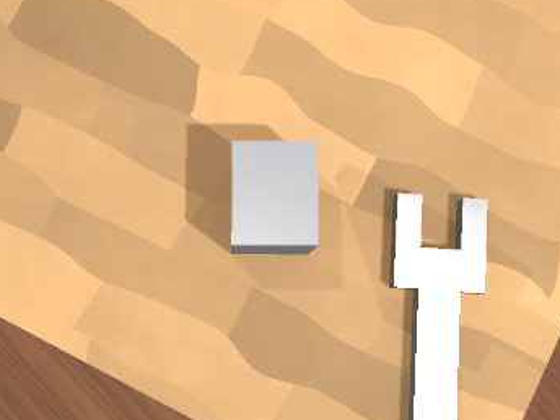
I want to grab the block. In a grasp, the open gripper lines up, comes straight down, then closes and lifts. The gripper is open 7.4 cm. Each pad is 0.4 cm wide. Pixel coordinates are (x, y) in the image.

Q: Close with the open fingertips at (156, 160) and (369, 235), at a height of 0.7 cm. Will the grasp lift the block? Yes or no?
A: Yes
